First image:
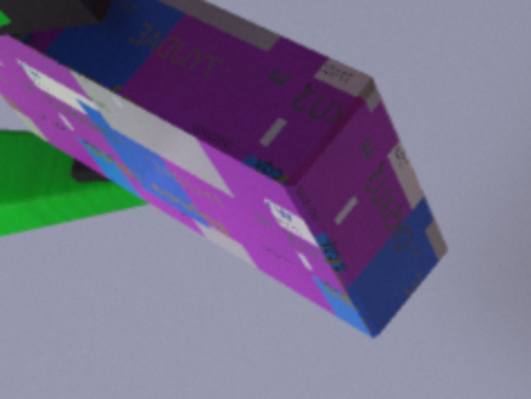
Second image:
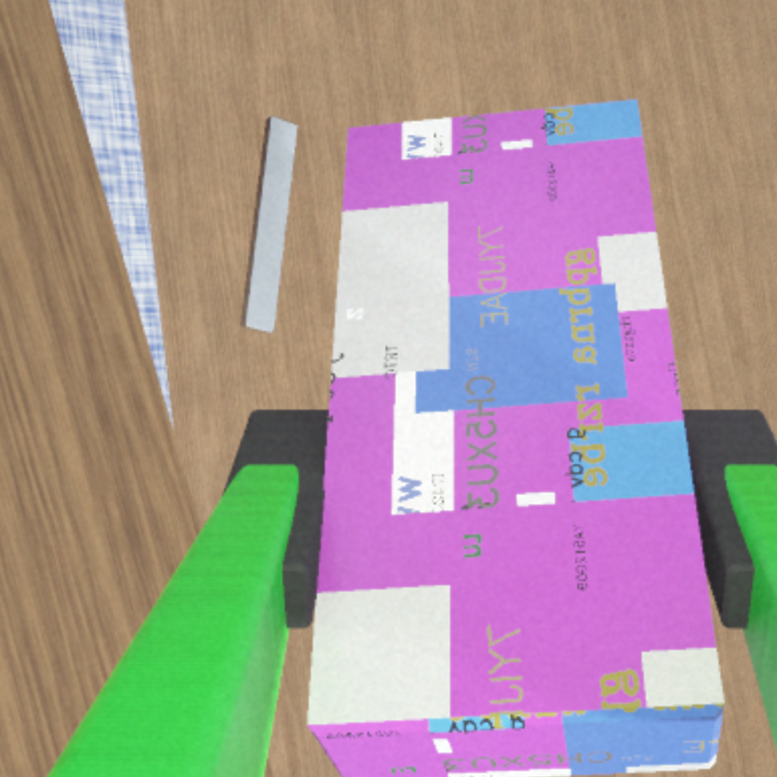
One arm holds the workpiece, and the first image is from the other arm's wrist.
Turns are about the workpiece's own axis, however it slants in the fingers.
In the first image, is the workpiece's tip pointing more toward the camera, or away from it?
Toward
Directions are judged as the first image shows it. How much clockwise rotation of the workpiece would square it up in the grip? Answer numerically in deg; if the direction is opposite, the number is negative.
-6.9
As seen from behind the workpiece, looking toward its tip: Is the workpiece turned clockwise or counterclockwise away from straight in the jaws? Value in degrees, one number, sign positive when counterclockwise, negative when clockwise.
+6.9
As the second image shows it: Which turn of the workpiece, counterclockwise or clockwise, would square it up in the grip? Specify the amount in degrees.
Clockwise, 6.9 degrees
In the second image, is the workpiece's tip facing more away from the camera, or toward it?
Away
